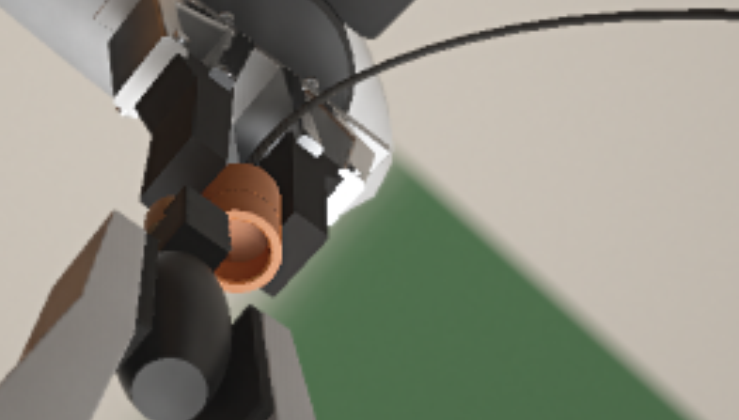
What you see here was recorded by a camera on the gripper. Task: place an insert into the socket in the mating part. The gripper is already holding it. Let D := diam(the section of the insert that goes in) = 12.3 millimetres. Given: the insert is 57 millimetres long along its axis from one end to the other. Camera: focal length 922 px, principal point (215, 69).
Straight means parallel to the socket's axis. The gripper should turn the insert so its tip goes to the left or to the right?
So the tip goes to the right.
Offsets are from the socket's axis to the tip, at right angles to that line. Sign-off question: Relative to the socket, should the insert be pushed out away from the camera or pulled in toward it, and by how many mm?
Out away from the camera, 5.2 mm
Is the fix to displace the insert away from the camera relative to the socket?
Yes
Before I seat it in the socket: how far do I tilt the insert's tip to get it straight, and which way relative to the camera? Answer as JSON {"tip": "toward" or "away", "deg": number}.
{"tip": "toward", "deg": 4}
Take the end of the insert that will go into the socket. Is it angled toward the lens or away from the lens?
Away from the lens
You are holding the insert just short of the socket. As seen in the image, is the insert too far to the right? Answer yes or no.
No
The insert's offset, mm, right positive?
-12.5 mm
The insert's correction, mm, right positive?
12.5 mm
